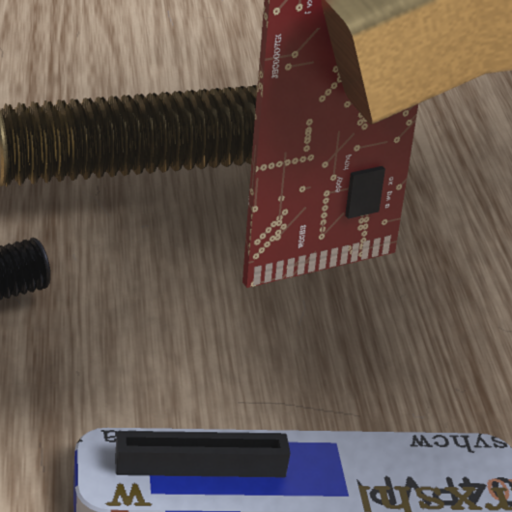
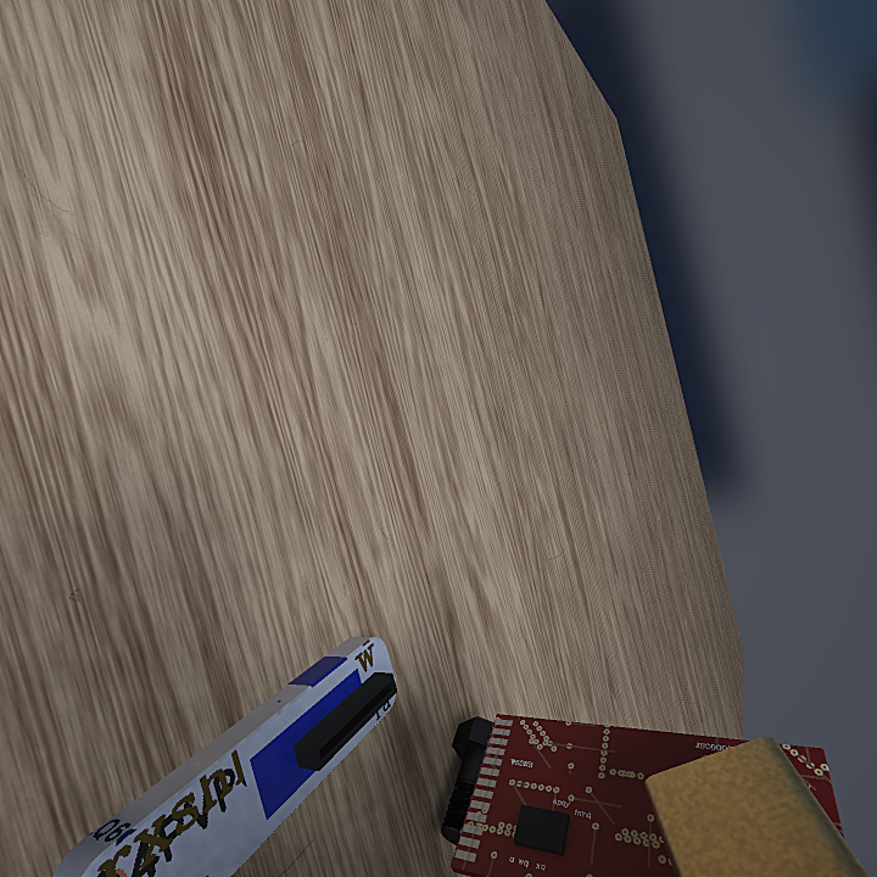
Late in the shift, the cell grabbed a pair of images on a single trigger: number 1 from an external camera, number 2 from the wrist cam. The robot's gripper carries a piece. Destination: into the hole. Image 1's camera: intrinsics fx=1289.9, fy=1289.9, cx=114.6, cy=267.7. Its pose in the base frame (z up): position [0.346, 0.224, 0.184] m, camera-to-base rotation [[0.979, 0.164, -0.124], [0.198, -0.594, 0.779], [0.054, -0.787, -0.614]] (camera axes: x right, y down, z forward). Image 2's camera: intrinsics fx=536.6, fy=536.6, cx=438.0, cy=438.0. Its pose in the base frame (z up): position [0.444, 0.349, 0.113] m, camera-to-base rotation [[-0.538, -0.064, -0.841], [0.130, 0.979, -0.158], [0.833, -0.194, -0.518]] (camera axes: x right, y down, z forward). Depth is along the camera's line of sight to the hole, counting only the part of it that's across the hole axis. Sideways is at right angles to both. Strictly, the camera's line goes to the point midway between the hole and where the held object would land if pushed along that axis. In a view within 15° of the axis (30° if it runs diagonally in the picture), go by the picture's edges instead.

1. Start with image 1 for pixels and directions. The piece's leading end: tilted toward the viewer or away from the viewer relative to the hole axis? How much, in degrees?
Toward, 3°
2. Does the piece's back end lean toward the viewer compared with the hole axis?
No
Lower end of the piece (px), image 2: (476, 784)
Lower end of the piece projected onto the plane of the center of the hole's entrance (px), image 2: (316, 758)
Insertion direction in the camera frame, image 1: [-0.05, 0.79, 0.61]
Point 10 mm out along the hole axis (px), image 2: (390, 720)
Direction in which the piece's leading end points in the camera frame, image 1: [-0.01, 0.82, 0.57]
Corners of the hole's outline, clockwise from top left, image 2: (318, 750), (390, 681), (392, 689), (321, 760)
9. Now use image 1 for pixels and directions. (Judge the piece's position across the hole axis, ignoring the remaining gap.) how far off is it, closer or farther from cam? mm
farther, 3.3 mm
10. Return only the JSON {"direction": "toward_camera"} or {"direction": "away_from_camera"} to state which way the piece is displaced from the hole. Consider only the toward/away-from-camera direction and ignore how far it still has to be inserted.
{"direction": "away_from_camera"}
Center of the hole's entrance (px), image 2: (359, 717)
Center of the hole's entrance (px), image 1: (203, 442)
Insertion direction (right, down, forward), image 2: [-0.83, 0.19, 0.52]
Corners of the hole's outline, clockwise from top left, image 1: (125, 437), (279, 439), (280, 448), (126, 445)
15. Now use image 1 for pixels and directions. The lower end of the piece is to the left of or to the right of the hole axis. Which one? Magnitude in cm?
Right, 1.50 cm
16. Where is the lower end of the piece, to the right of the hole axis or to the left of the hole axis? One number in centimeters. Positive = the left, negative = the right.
-1.50
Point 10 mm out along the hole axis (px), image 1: (208, 403)
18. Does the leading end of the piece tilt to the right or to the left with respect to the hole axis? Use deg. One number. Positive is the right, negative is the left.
3
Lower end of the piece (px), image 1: (320, 268)
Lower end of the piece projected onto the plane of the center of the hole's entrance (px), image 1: (286, 444)
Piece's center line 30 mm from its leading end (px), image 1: (339, 105)
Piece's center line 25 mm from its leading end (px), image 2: (616, 808)
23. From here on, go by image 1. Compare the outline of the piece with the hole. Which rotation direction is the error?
Counterclockwise
